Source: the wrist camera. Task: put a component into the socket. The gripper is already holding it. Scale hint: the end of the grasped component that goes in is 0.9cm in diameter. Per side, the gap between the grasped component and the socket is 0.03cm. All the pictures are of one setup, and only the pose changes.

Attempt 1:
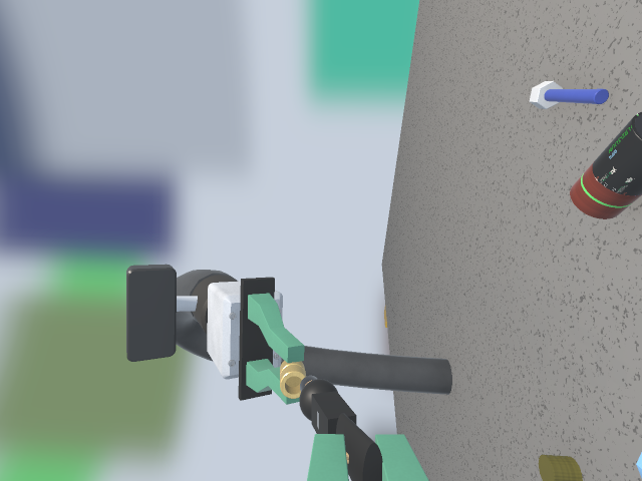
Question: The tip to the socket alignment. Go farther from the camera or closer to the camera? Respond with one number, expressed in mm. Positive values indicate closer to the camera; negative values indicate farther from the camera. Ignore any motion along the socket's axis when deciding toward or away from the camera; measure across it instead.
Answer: -10.3
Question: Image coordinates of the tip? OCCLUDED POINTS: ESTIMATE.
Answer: (309, 385)
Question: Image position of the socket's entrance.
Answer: (293, 385)

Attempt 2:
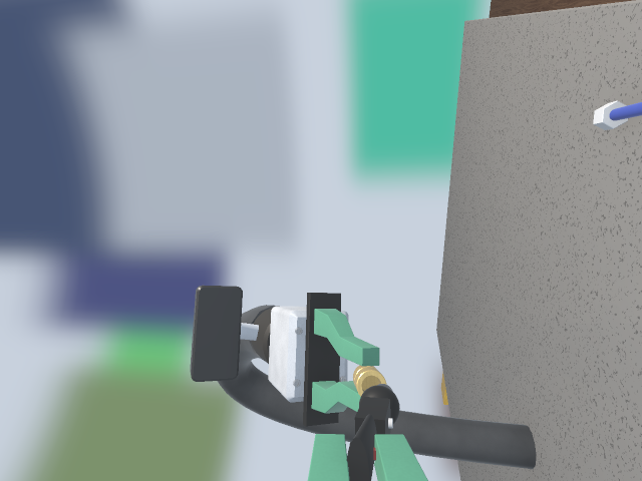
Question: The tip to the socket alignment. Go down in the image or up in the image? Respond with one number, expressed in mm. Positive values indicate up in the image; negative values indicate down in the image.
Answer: 1.0
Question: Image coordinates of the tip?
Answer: (383, 393)
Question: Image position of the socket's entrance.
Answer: (371, 385)
